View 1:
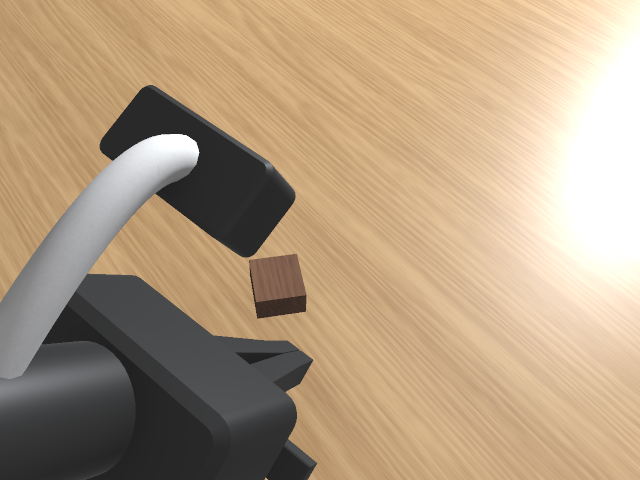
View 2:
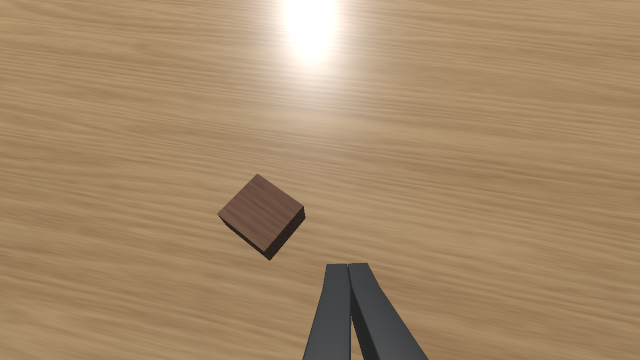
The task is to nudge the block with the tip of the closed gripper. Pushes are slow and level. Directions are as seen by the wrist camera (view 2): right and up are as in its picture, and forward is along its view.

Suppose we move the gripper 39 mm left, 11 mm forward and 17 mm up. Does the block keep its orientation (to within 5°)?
No.
